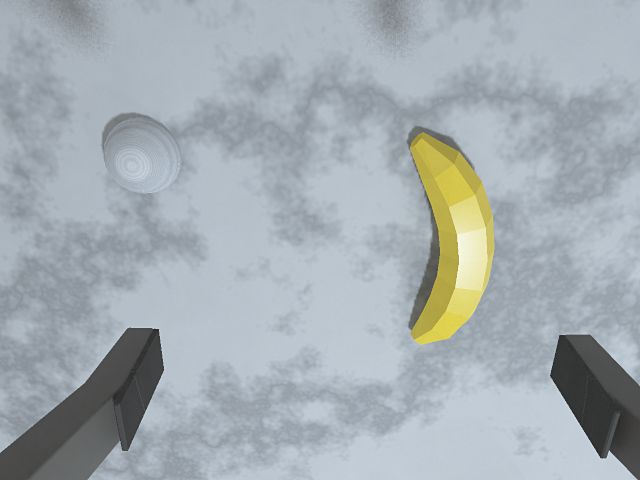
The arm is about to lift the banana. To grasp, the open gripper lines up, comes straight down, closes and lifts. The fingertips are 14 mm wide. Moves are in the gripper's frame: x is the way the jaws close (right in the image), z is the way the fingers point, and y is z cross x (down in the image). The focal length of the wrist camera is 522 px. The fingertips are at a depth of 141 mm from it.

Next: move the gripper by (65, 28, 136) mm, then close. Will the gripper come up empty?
No
